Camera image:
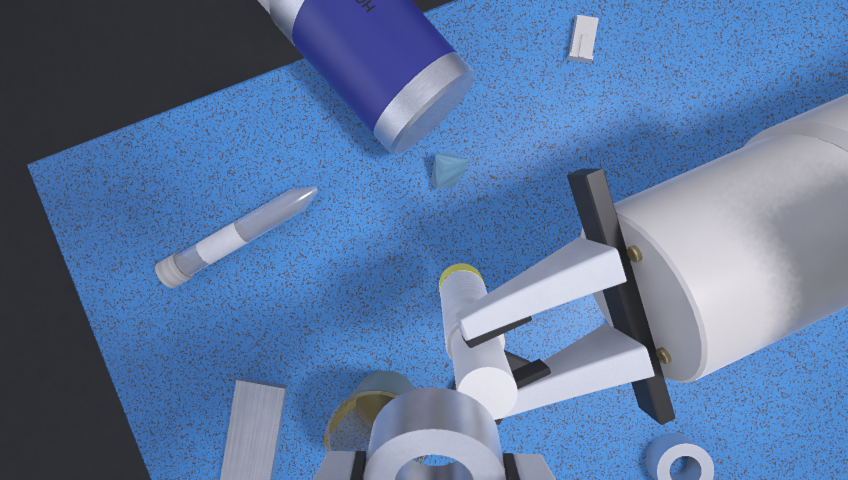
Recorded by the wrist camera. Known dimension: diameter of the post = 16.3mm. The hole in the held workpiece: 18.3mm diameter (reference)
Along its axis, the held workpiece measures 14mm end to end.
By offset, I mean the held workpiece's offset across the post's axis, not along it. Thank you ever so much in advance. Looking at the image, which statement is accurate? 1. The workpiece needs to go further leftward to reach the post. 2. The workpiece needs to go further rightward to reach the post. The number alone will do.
2

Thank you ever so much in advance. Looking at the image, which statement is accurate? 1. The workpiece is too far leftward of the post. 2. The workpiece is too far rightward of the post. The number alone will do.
1

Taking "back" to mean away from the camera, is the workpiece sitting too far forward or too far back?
too far back

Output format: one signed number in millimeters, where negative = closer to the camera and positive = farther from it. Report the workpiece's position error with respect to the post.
5.6

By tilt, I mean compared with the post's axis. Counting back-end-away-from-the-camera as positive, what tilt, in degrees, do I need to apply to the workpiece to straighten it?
-7 degrees

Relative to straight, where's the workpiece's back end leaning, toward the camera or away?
It's leaning away from the camera.

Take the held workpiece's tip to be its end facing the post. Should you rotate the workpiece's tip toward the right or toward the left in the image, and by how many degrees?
Toward the left, 2°

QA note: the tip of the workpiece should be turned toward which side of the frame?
Left
